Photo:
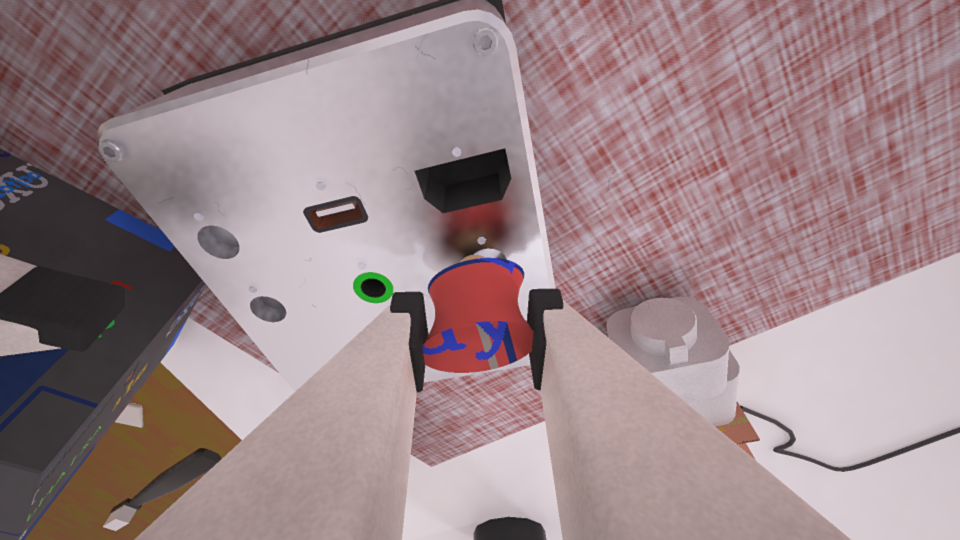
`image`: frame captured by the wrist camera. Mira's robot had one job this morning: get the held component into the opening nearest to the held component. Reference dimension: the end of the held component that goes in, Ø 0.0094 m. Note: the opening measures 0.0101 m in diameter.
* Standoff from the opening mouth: 3.0 mm
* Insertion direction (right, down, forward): [0.00, -0.61, 0.80]
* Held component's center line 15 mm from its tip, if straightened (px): (476, 309)
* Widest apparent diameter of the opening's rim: 38 px
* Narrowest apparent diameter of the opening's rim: 31 px

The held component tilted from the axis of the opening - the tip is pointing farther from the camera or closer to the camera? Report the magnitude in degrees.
2° farther
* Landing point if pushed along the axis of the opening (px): (474, 262)
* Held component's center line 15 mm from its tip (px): (476, 307)
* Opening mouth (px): (488, 264)
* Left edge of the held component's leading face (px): (457, 270)
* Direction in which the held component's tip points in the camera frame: [0.00, -0.57, 0.82]
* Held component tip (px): (475, 269)

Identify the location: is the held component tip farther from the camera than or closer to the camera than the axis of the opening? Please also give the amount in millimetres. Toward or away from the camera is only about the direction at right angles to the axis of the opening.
0.8 mm closer

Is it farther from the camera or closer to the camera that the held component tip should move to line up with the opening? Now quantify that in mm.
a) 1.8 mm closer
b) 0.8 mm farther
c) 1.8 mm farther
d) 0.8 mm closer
b
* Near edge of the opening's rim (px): (487, 248)
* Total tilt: 2°
